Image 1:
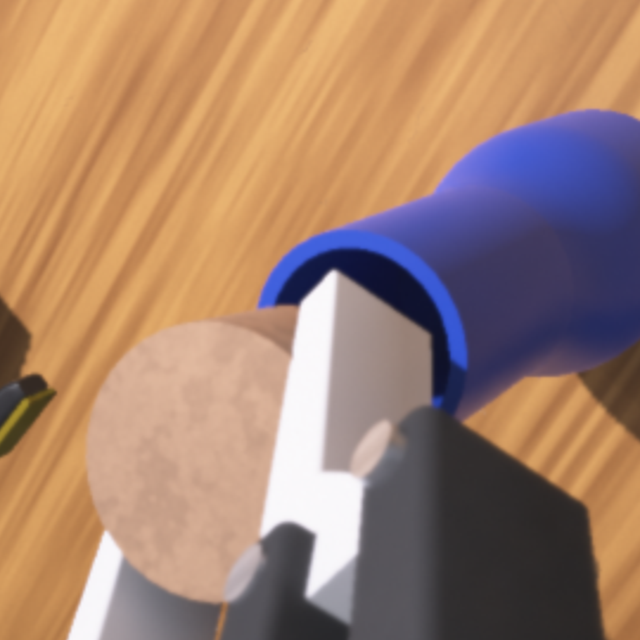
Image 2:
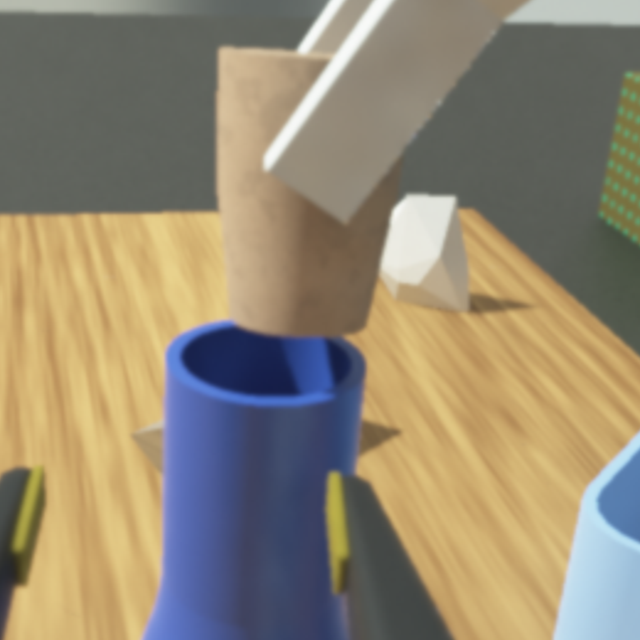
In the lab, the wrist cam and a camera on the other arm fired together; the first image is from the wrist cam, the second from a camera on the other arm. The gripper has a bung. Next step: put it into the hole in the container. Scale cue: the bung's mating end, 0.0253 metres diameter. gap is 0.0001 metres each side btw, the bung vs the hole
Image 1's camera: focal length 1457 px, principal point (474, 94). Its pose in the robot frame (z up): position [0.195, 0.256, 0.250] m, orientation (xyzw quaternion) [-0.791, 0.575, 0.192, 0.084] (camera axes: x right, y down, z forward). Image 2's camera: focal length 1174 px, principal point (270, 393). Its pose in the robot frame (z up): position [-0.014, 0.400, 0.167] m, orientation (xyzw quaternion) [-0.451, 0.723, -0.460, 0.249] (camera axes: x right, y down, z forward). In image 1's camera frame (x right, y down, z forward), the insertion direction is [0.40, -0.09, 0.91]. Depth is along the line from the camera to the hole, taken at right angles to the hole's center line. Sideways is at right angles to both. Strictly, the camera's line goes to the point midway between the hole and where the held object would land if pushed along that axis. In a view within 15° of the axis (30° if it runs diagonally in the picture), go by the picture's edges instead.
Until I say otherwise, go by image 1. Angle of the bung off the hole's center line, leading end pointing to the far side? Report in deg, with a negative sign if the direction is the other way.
9
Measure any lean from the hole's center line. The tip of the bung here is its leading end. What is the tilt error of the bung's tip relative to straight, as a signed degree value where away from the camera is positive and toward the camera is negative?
+9°
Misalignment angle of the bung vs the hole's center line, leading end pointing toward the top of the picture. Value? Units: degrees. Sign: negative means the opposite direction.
-2
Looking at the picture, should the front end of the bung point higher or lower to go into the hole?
higher
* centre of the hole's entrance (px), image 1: (357, 348)
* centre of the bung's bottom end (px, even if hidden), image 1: (350, 392)
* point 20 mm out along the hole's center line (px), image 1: (272, 392)
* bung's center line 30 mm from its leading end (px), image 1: (241, 446)
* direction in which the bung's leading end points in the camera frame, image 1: [0.28, 0.02, 0.96]
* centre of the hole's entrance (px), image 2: (266, 358)
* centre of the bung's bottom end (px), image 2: (298, 319)
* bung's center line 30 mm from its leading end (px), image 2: (313, 107)
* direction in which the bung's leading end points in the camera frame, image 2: [-0.06, 0.95, 0.30]
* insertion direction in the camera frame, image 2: [-0.05, 0.89, 0.45]
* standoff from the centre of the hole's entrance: 7 mm
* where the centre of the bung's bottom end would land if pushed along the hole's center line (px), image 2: (295, 361)
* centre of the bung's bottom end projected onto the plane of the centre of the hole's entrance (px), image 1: (375, 377)
